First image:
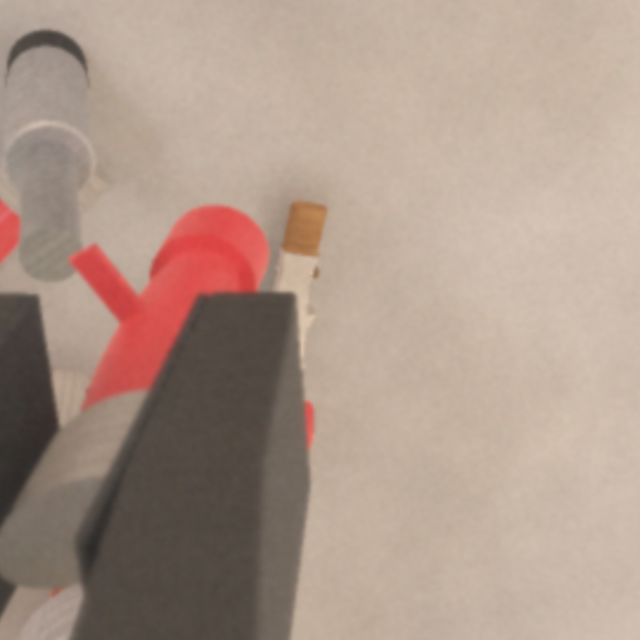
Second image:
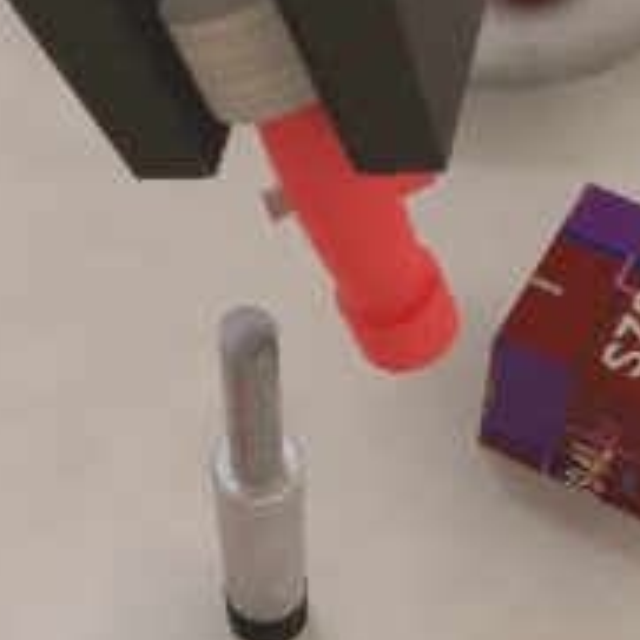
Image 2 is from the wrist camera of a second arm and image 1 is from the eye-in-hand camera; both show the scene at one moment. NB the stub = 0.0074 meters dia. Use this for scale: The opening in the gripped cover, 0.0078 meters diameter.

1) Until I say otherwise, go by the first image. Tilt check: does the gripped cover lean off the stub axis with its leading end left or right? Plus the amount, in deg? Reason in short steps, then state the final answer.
Leading end at (218, 249)
50 mm back along its center line: (103, 477)
If it were straight, that would be at (280, 459)
The difference has a component of 176.8 px left
At about 11.54 px/mm, that's 176.8 / 11.54 = 15.3 mm
Its tail end leans asin(15.3 / 50) = 18° that way, so its leading end points right
Answer: 18° right

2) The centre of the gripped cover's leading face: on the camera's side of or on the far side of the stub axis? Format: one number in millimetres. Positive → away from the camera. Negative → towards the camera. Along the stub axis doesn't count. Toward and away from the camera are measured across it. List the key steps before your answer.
The first image: leading end at (218, 249), stub at (51, 255)
The second image: leading end at (408, 329), stub at (247, 332)
Let g be the gap along the axis, d the offset away from the first image's camera, and s the offset to the right in the first image
s ≈ 19.4 mm
In the first image it looks -0.2 mm out along the axis: 0.39 g + 0.91 d - 0.13 s = -0.2
In the second image it looks -1.1 mm out along the axis: 0.53 g - 0.82 d - 0.23 s = -1.1
Solving: g = 6.2 mm, d = -0.1 mm
Answer: -0.1

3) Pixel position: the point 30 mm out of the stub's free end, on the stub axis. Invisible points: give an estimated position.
(53, 367)

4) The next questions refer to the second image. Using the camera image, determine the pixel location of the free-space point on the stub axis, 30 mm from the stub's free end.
(236, 183)

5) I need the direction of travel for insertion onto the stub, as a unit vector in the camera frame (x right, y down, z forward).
[0.02, 0.48, 0.88]

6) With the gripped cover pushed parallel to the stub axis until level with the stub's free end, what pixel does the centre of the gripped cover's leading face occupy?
(406, 357)

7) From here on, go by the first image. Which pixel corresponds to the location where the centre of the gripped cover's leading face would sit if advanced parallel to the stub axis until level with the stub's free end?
(213, 230)

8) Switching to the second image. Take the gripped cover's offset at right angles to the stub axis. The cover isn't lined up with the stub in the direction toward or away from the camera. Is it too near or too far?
Too near

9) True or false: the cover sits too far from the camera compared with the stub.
False
